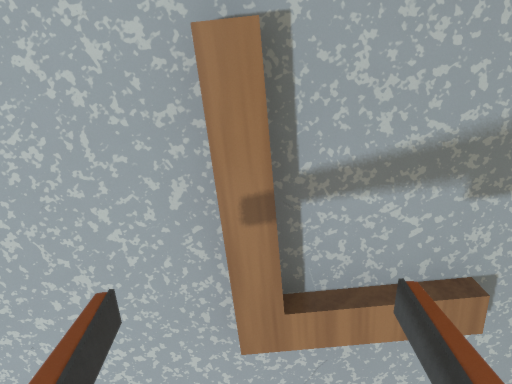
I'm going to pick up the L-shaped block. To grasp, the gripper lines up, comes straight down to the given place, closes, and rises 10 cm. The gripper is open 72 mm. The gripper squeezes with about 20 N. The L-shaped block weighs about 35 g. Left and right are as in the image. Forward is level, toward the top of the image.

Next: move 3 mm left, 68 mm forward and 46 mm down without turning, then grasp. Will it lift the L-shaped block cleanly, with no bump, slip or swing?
Yes
